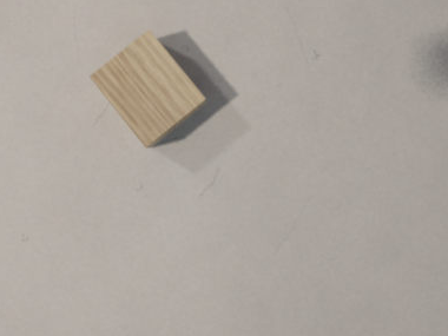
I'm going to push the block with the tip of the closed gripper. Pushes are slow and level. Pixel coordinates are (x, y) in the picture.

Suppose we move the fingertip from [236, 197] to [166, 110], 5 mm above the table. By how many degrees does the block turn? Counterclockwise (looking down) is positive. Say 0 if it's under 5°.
0
